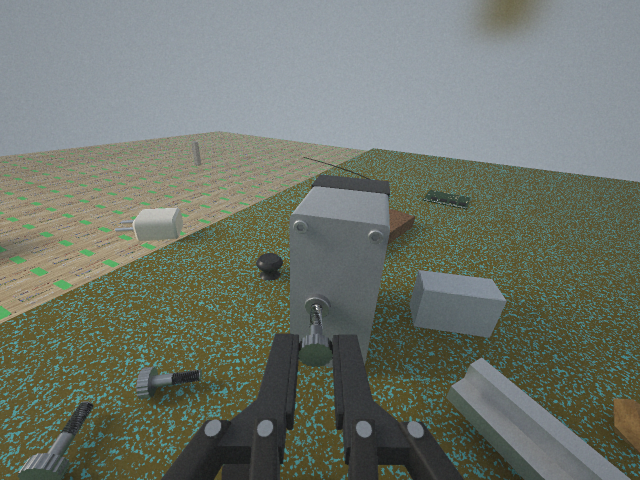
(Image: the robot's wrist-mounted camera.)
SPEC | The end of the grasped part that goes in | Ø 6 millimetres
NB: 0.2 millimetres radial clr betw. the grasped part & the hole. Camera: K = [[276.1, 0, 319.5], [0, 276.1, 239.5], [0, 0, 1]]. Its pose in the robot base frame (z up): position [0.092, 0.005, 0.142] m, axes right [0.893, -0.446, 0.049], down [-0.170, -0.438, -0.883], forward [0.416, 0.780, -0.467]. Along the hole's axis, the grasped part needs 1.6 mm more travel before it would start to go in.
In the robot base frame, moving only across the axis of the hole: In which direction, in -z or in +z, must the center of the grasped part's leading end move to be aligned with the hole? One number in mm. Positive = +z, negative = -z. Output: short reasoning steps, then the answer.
Move right ≈ 0.2 mm, along [0.77, -0.61, -0.19]
Move away from the camera ≈ 1.2 mm, along [-0.15, 0.12, -0.98]
z: 0.2 × -0.19 + 1.2 × -0.98 = -1.2 mm
Answer: -1.2
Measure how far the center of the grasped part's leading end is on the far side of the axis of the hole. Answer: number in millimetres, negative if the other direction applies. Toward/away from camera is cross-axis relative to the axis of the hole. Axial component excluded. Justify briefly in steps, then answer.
Tip at [316, 308], hole at [316, 308]
Gap along the axis ≈ 1.6 mm
Pushed straight in, it lands at [316, 306]
Its miss has a component of 1.8 px towards the camera
Scale that way ≈ 1.5 px/mm
Offset = 1.8 / 1.5 = 1.2 mm
Answer: -1.2
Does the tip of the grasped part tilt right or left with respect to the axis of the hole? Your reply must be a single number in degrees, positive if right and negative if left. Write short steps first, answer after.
Tip at [316, 308]
20 mm back along its center line: [315, 340]
If it were straight, that would be at [306, 339]
The difference has a component of 9.2 px right
At about 2.3 px/mm, that's 9.2 / 2.3 = 4.0 mm
Its tail end leans asin(4.0 / 20) = 12° that way, so its tip points left
Answer: -12
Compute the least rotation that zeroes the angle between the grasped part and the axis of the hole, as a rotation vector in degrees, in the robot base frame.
[0, 0, -12]
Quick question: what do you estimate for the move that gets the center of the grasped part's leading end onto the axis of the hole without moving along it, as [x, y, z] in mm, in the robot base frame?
[0.0, 0.0, -1.2]
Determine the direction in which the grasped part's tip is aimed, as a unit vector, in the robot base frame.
[0.45, 0.90, 0.00]
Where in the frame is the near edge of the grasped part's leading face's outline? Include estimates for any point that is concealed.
[317, 304]
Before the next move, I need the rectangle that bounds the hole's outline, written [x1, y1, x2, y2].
[310, 303, 322, 313]
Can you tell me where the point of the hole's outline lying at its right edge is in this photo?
[322, 310]
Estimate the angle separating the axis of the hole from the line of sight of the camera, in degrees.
43
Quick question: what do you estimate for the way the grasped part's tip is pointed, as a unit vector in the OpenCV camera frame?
[0.00, -0.47, 0.88]
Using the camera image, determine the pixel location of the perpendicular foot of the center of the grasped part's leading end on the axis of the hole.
[316, 310]
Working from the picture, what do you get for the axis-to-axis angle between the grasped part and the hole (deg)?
12
